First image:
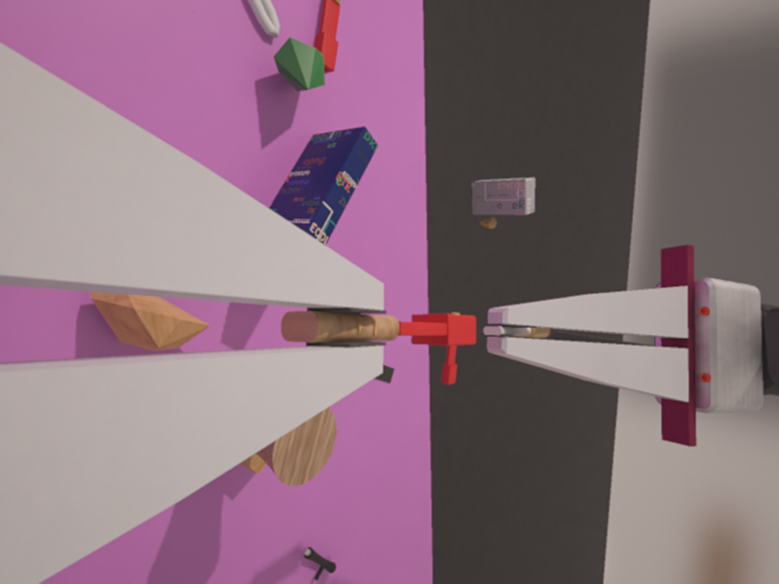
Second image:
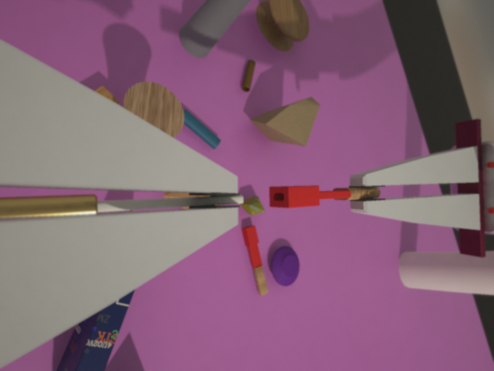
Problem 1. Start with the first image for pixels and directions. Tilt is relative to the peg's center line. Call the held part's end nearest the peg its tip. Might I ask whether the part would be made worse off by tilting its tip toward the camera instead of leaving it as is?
Yes

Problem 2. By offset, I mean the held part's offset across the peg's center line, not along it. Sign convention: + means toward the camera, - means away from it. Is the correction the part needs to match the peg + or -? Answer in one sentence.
The correction is +.

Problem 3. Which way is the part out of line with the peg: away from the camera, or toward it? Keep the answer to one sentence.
It is out of line away from the camera.

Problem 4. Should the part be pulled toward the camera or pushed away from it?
pulled
